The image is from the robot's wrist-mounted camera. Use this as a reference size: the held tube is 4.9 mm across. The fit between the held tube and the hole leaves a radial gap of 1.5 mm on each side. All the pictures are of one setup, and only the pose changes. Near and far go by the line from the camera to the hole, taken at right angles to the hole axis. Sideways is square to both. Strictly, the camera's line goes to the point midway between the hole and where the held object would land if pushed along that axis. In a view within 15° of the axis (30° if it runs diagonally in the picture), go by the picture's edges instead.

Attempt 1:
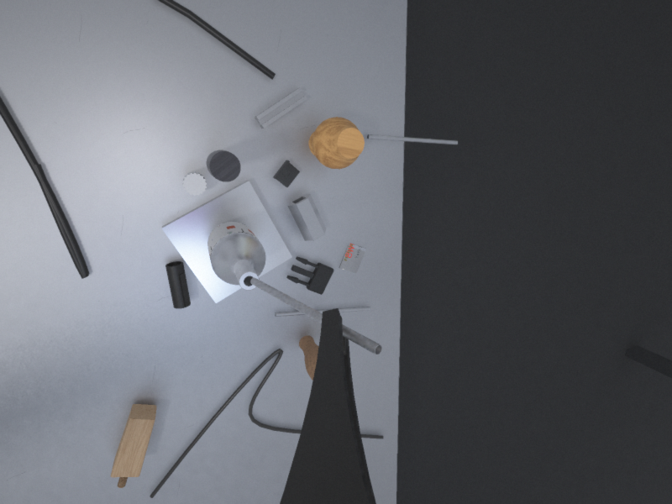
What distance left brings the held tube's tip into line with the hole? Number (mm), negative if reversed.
2.9

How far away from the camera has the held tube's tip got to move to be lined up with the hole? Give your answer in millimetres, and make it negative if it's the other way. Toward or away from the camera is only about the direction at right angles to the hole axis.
3.6

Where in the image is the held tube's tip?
(253, 281)

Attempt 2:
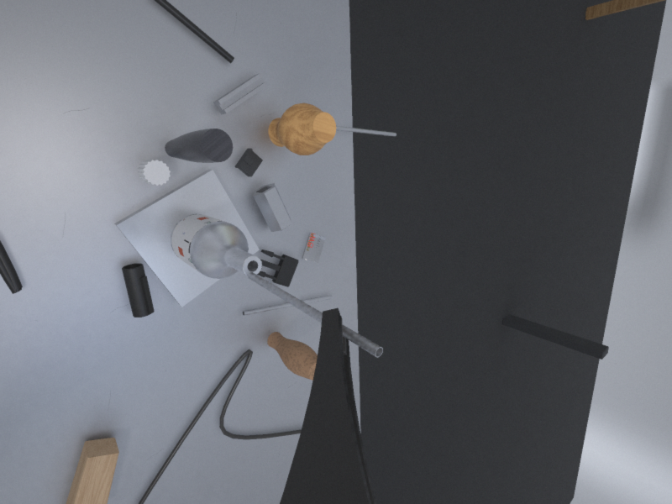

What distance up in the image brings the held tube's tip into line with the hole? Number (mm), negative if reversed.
6.1

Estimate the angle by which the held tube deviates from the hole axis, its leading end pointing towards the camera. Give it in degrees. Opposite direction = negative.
2.5

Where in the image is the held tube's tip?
(251, 275)

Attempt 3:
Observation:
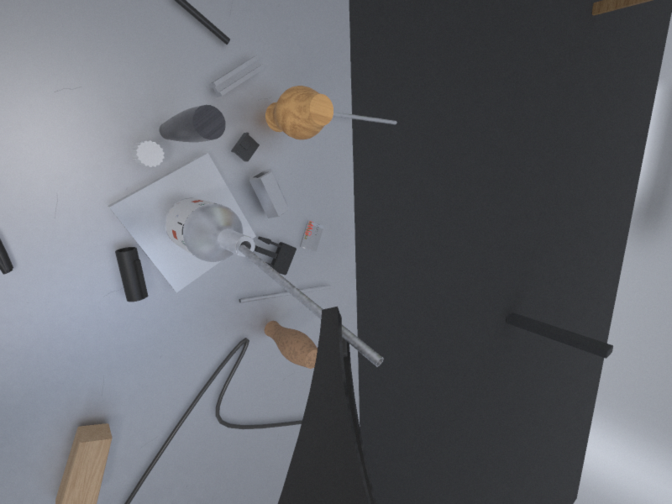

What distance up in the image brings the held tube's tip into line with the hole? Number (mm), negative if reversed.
1.9

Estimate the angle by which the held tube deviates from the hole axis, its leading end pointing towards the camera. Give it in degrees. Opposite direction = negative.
13.5

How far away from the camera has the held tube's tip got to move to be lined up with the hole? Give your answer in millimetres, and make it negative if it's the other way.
4.4

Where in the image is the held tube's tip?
(242, 248)

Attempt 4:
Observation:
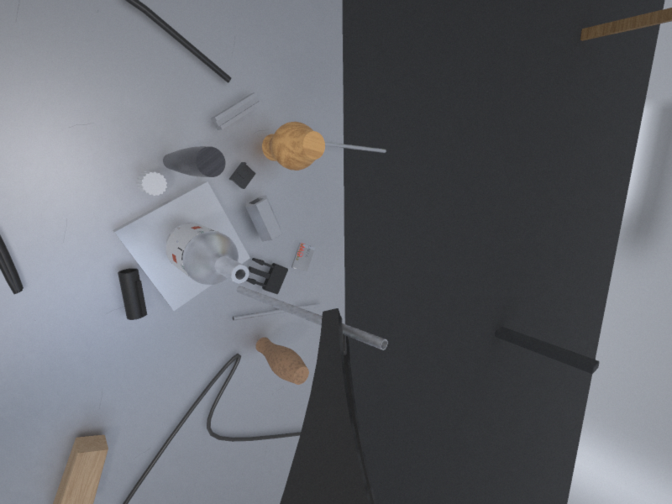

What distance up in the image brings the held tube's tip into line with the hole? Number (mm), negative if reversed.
9.1

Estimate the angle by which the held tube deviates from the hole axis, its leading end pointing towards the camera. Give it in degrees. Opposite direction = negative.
4.1

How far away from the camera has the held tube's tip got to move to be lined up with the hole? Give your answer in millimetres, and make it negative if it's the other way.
6.2

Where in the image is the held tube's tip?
(239, 289)

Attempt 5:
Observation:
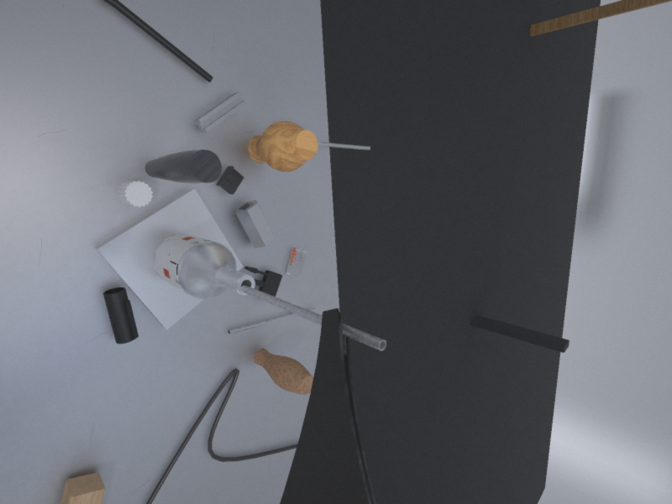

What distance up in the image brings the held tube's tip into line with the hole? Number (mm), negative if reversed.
2.7

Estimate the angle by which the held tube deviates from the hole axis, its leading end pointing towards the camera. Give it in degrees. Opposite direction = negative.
-0.6

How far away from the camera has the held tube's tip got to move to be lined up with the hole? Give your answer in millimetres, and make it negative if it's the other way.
1.1

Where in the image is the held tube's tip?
(243, 288)

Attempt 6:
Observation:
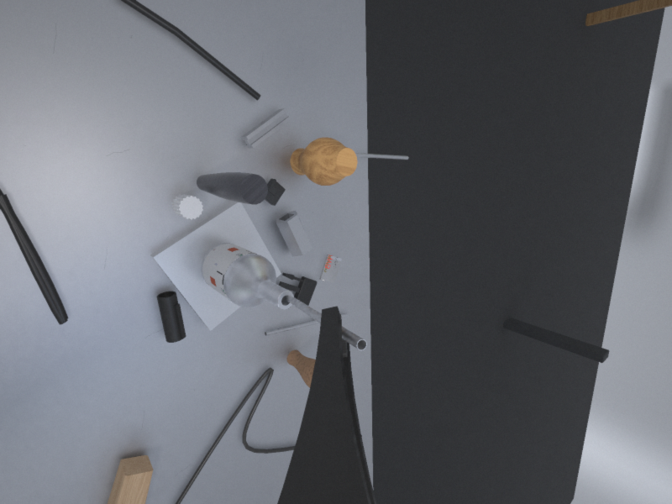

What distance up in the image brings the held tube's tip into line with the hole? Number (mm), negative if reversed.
-2.3

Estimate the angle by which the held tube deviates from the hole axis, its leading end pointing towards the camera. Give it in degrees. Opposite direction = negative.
-19.6

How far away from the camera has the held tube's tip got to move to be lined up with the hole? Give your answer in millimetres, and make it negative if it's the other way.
-1.4

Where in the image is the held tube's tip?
(289, 298)

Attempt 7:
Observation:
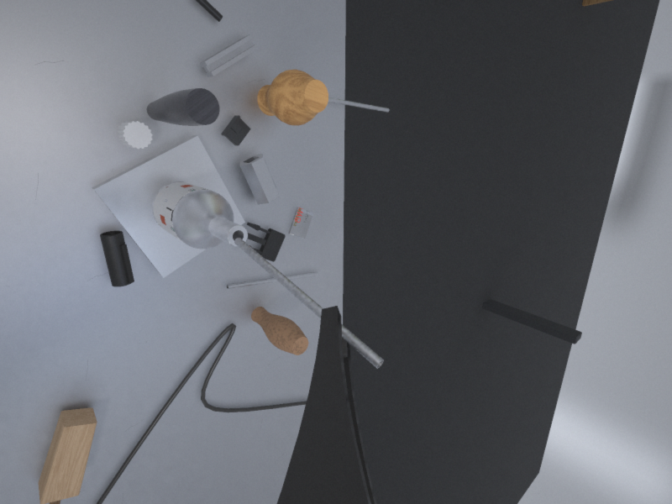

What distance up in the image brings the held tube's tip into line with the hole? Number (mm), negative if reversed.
2.9

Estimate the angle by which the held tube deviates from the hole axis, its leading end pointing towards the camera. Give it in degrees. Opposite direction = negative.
13.9

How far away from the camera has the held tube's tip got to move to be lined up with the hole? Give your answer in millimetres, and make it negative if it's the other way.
3.7

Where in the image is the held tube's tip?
(237, 240)

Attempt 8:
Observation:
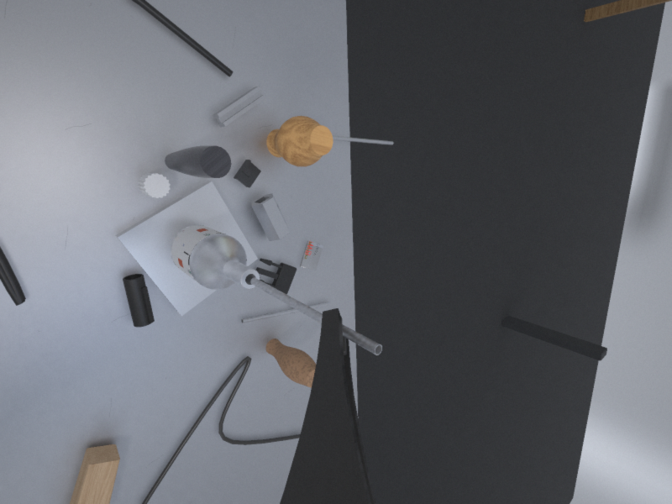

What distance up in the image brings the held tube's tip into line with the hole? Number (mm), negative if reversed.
0.0

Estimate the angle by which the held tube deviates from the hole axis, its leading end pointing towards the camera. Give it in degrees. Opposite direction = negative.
0.0

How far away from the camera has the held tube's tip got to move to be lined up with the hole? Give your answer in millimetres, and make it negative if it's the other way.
0.0

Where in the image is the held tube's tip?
(253, 281)
